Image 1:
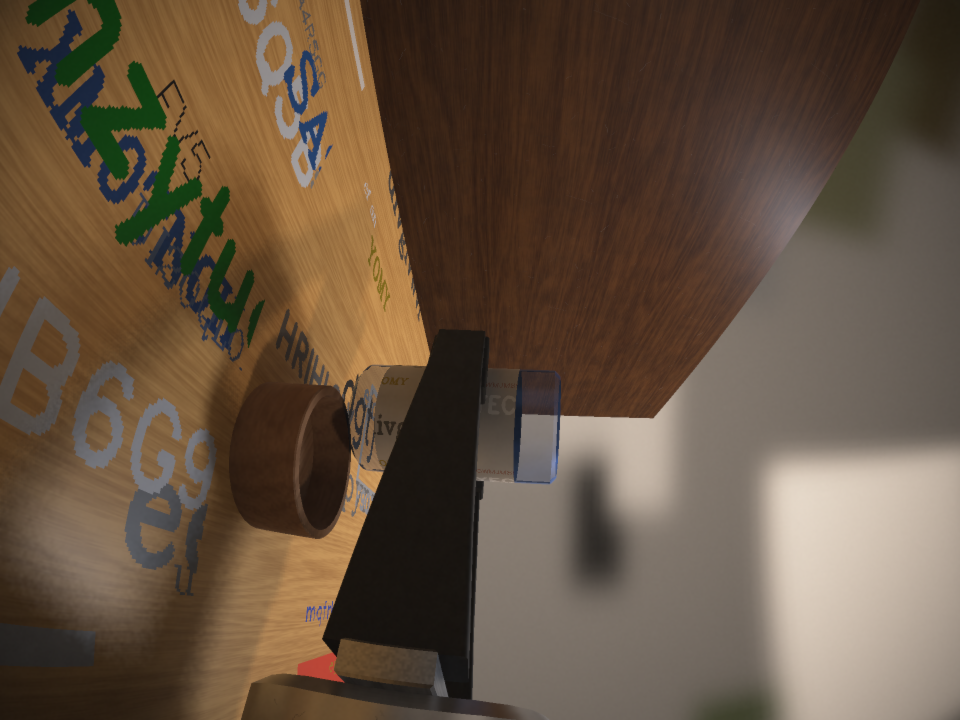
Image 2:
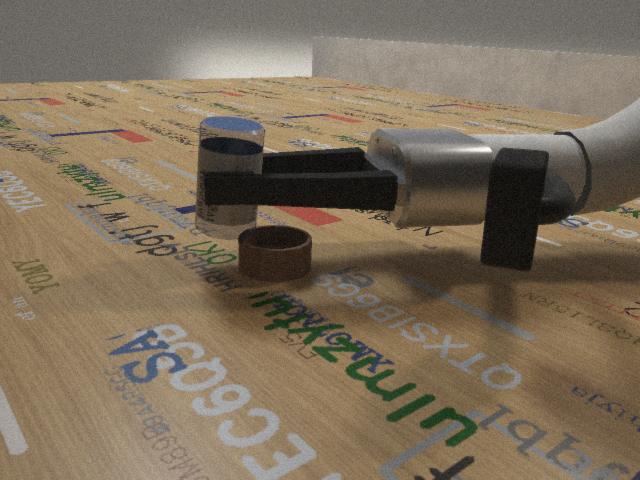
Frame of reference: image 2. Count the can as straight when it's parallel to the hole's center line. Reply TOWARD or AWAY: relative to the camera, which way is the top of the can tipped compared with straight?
TOWARD
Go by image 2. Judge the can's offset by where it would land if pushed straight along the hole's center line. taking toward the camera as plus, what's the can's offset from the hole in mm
-5.6 mm
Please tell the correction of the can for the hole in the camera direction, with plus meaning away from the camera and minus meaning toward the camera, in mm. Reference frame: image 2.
-5.6 mm
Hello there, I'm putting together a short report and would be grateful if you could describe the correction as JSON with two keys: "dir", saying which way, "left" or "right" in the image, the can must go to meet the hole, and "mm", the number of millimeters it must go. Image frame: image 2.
{"dir": "right", "mm": 32.3}
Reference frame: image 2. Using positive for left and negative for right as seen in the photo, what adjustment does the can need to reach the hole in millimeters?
-32.3 mm
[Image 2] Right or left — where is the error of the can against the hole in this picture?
Left
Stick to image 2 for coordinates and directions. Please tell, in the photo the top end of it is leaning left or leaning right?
right
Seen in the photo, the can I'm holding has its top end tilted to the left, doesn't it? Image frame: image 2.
No
